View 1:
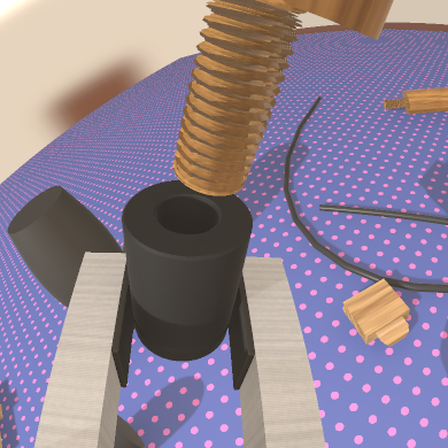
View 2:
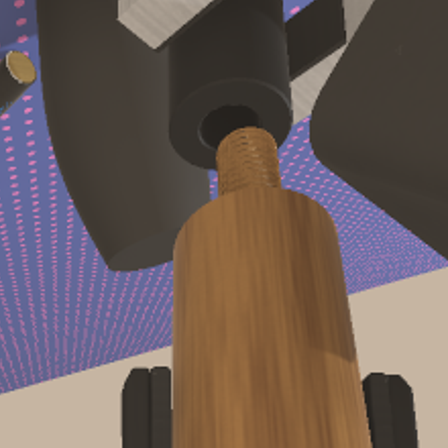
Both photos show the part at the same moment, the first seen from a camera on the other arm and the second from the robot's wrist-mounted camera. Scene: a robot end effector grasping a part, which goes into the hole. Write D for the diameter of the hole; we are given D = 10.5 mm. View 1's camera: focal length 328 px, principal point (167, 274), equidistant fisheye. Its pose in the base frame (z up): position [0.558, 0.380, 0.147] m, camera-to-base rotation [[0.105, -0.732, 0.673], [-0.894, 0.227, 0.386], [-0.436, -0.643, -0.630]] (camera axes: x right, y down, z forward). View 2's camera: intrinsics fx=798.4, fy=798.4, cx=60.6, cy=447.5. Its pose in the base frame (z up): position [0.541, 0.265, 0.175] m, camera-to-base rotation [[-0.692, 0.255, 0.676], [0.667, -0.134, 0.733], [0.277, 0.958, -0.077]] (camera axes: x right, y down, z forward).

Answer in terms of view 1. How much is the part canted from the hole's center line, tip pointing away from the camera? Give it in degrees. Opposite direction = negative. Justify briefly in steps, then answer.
If it were straight, the part would be seen about 61° from end-on
It's seen about 55° from end-on
Its back end leans 61 - 55 = 6° toward the camera, so its tip points away from the camera
=> 6

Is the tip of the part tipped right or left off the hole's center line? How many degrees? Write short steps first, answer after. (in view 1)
Tip at (209, 173)
20 mm back along its center line: (251, 25)
If it were straight, that would be at (220, 18)
The difference has a component of 29.8 px right
At about 9.72 px/mm, that's 29.8 / 9.72 = 3.1 mm
Its back end leans asin(3.1 / 20) = 9° that way, so its tip points left
=> Left, 9°

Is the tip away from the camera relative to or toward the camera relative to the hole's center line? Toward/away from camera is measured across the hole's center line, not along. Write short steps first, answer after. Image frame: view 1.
View 1: tip at (209, 173), hole at (187, 212)
View 2: tip at (246, 152), hole at (230, 129)
Let g be the gap along the axis, d the offset away from view 1's camera, and s the offset to the right in view 1
s ≈ 2.7 mm
In view 1 it looks 5.3 mm out along the axis: 0.81 g + 0.59 d - 0.02 s = 5.3
In view 2 it looks 2.5 mm across the axis (right is positive): -0.84 d - 0.54 s = 2.5
Solving: g = 10.0 mm, d = -4.7 mm
=> Toward
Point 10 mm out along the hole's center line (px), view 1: (190, 157)
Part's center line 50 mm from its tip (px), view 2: (264, 392)
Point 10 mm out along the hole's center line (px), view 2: (232, 173)
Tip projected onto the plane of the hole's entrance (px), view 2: (243, 106)
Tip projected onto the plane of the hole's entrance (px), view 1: (203, 231)
